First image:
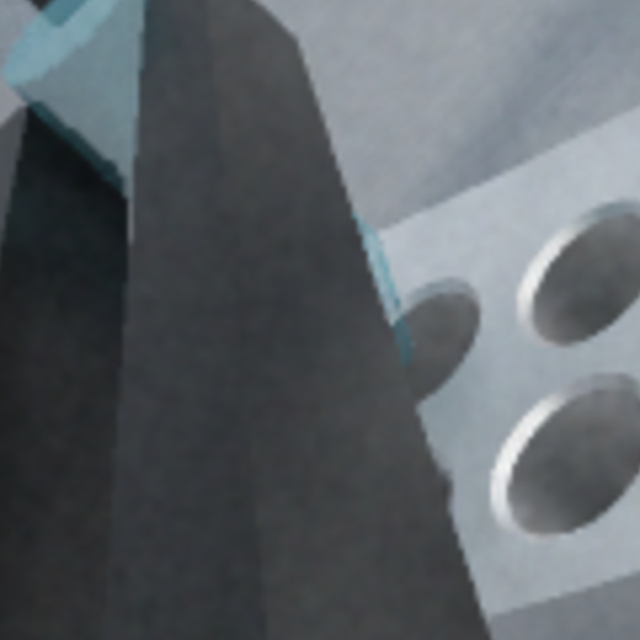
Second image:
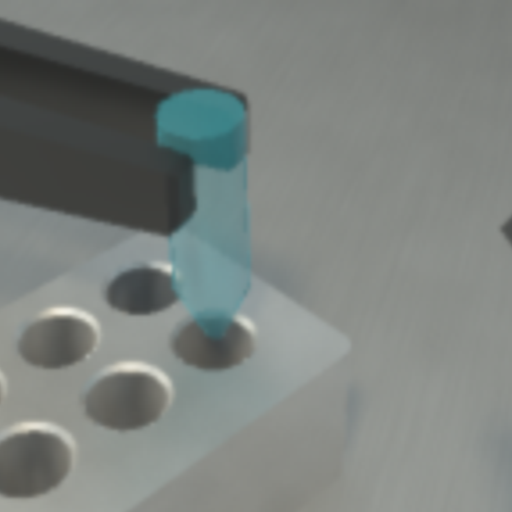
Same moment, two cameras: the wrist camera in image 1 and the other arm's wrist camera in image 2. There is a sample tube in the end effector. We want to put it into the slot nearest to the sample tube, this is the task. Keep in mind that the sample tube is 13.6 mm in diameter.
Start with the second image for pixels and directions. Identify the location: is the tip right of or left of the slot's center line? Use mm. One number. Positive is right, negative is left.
0.3
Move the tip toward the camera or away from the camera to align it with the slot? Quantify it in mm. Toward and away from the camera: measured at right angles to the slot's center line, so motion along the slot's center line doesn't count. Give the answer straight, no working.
1.7 mm toward
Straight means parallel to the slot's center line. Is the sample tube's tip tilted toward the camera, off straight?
No.
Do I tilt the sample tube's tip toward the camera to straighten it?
Yes.
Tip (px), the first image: [399, 358]
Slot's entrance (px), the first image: [413, 346]
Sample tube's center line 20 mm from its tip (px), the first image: [269, 231]
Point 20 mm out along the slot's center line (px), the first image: [276, 225]
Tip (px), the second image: [215, 331]
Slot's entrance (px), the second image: [213, 339]
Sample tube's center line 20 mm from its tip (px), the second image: [209, 248]
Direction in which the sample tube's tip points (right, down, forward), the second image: [0.02, 0.78, 0.63]
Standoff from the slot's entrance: 0.2 mm
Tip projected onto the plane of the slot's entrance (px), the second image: [215, 332]
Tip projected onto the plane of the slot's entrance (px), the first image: [401, 359]
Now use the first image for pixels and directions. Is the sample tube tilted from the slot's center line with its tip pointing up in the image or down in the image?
Down
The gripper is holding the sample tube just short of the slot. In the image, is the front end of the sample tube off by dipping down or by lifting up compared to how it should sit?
down
